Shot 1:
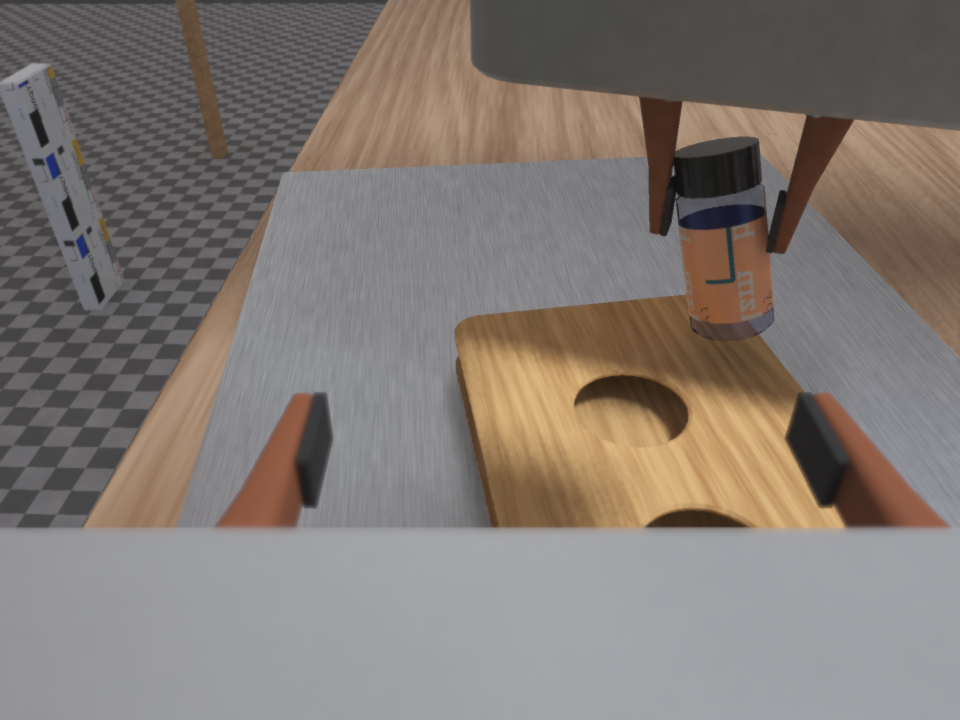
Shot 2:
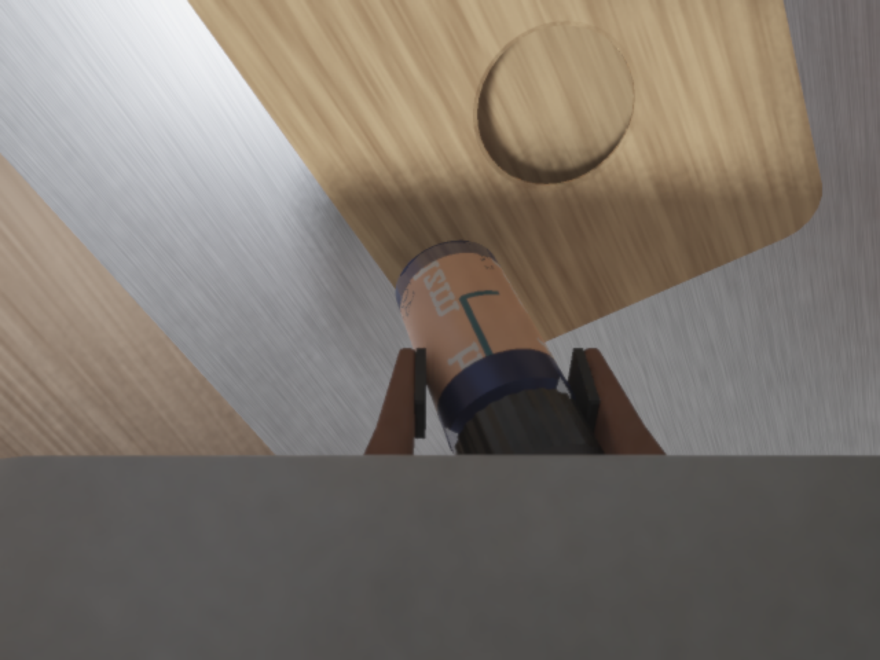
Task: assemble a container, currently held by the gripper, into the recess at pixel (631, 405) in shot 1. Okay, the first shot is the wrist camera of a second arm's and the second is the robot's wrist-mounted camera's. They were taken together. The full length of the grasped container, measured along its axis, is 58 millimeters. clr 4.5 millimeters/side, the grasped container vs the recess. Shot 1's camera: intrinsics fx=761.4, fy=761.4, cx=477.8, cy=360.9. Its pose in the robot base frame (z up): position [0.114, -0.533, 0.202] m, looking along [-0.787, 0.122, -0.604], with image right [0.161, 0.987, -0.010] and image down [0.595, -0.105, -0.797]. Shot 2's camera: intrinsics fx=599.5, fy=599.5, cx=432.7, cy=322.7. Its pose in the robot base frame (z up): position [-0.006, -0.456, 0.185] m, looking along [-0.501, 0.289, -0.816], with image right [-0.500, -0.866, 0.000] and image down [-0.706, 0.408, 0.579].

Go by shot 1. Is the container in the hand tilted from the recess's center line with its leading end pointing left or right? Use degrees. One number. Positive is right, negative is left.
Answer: 16
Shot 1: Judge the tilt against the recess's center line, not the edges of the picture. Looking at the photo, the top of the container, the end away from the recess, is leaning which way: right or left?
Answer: left
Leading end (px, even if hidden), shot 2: [445, 279]
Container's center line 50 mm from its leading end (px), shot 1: [717, 173]
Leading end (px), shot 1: [732, 327]
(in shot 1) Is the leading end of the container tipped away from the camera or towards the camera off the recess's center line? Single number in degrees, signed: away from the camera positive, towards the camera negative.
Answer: -10
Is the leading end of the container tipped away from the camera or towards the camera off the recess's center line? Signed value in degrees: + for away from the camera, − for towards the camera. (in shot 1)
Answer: -10
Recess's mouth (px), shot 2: [555, 112]
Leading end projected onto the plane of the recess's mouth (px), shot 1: [725, 355]
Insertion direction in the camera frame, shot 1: [0.01, 0.80, 0.60]
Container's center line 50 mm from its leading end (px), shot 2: [524, 448]
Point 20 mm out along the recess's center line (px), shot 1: [638, 353]
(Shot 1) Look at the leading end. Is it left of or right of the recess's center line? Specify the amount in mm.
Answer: Right, 25.7 mm
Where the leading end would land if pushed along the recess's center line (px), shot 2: [444, 256]
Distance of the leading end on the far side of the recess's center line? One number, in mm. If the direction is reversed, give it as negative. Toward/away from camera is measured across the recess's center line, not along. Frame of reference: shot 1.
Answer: 35.2
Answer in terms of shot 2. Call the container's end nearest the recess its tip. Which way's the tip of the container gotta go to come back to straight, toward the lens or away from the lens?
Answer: Away
